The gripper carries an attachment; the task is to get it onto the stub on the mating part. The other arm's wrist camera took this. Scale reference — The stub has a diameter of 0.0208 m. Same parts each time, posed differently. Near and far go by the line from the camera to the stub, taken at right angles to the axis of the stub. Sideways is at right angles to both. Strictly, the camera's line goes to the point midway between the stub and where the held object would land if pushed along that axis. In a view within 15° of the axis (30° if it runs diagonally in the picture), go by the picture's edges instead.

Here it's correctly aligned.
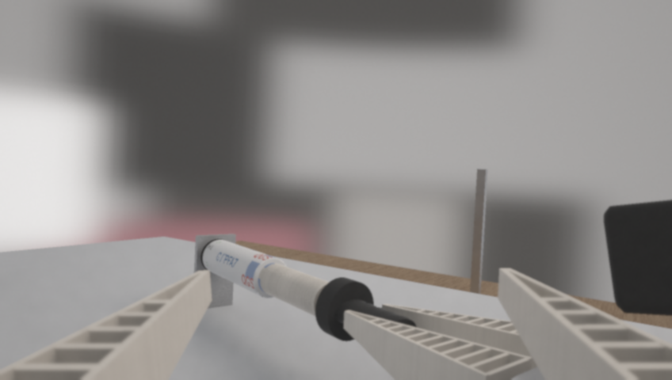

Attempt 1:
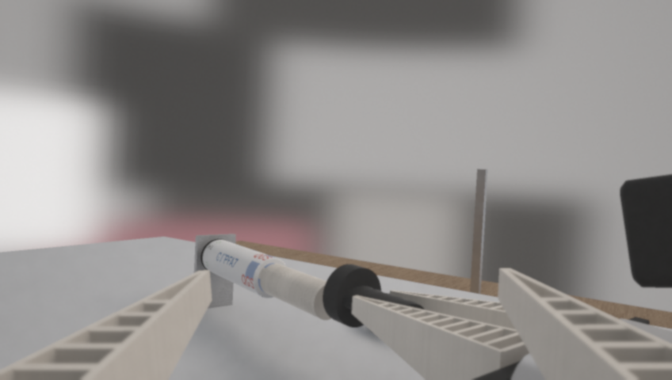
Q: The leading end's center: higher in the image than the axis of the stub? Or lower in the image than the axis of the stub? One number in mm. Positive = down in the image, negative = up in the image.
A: -8.0

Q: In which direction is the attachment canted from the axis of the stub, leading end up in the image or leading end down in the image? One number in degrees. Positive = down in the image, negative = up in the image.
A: 0.0

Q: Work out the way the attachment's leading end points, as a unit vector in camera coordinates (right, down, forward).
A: [-0.62, -0.05, 0.79]

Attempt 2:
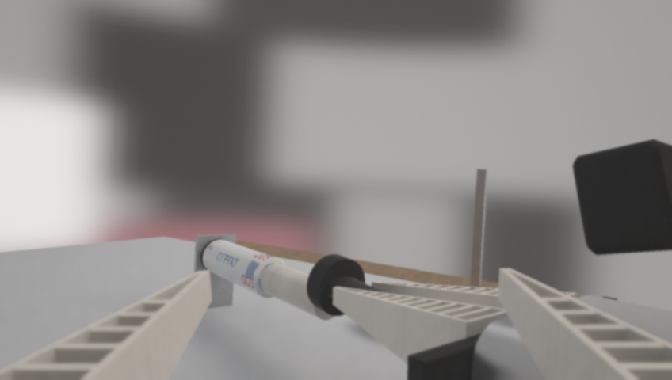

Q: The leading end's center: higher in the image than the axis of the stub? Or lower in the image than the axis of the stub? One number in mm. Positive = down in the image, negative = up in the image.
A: -10.6

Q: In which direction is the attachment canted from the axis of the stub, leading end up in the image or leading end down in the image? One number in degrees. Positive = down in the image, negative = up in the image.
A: -4.1

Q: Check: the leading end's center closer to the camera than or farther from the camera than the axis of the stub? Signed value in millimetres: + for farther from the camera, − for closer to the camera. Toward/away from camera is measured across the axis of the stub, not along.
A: -5.3

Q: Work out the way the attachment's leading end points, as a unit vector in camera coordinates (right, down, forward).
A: [-0.59, -0.11, 0.80]

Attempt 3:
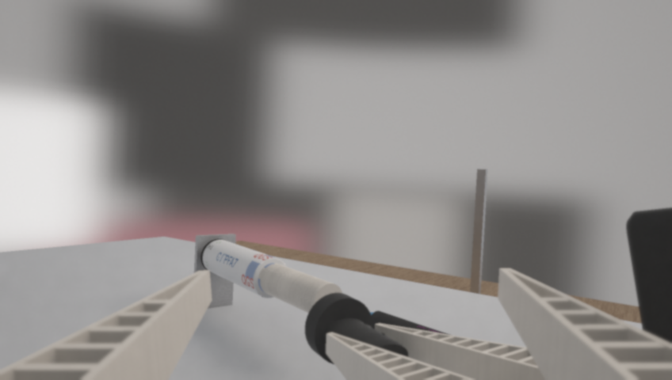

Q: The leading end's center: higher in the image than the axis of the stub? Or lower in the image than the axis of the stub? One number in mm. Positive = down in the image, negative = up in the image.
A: 9.5

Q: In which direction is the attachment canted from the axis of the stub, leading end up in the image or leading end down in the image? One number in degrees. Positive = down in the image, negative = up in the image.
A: -3.6

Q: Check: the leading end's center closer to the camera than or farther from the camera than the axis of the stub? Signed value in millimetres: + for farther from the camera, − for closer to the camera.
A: -13.8

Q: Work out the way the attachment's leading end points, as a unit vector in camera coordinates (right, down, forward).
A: [-0.47, -0.02, 0.88]

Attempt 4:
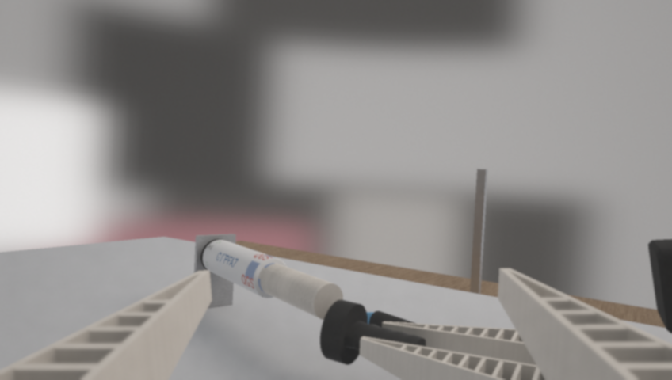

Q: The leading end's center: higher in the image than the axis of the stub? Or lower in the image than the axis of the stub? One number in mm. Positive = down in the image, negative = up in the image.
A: 11.8

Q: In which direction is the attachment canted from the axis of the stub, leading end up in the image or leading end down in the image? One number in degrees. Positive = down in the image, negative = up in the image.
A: 8.3

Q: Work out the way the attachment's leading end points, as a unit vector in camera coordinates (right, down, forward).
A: [-0.86, -0.08, 0.50]
